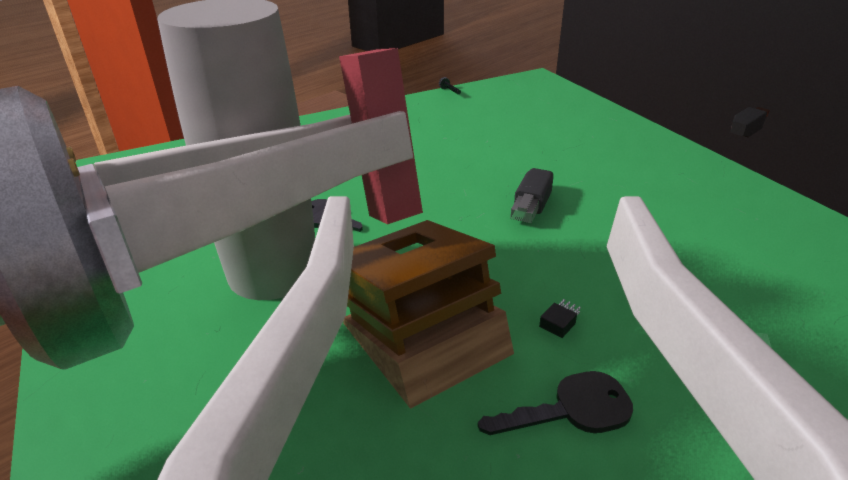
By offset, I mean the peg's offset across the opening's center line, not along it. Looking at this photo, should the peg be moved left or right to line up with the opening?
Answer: It should be moved right.
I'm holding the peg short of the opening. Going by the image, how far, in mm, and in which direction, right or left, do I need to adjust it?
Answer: 2.9 mm, right
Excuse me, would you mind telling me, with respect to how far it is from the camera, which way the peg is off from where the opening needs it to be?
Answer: Too near the camera
